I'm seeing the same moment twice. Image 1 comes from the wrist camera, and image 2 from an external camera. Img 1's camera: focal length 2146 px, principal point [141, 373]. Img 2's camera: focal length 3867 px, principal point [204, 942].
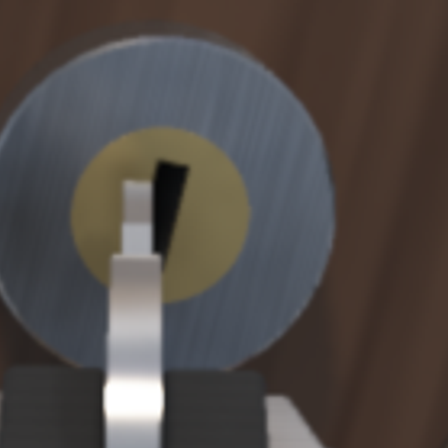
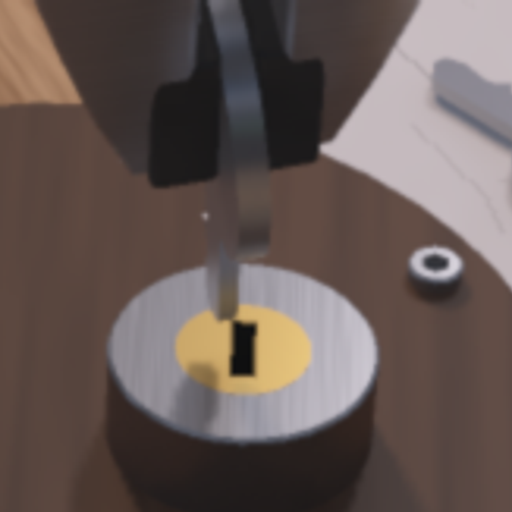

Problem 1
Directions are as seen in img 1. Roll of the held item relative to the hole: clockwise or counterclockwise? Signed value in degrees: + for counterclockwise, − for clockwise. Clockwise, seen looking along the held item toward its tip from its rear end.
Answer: 14
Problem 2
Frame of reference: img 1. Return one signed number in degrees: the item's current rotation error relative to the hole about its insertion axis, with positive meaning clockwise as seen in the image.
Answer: -14
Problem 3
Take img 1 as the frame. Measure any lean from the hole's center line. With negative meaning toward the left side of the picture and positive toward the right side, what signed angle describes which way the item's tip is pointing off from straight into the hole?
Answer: +5°
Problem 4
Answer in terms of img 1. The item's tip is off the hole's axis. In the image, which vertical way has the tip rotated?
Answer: Up
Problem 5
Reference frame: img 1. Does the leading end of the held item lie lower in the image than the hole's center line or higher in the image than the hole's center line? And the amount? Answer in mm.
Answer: higher, 3 mm
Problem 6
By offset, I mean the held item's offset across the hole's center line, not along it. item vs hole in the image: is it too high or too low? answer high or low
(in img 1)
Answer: high
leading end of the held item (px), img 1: [138, 195]
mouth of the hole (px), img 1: [160, 216]
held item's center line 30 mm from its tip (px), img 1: [133, 426]
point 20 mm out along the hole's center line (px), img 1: [186, 273]
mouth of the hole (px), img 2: [243, 349]
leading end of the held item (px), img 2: [219, 300]
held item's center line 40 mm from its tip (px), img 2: [226, 84]
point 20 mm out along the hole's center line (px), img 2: [251, 196]
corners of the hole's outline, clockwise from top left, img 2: [231, 321], [257, 322], [255, 378], [229, 376]
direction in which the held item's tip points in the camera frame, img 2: [-0.01, 0.36, 0.93]
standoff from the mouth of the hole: 5 mm
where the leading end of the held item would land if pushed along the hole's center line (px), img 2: [217, 335]
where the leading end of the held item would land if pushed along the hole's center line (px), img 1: [133, 183]
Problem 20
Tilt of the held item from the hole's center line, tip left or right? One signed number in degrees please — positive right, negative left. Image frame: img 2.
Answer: 0
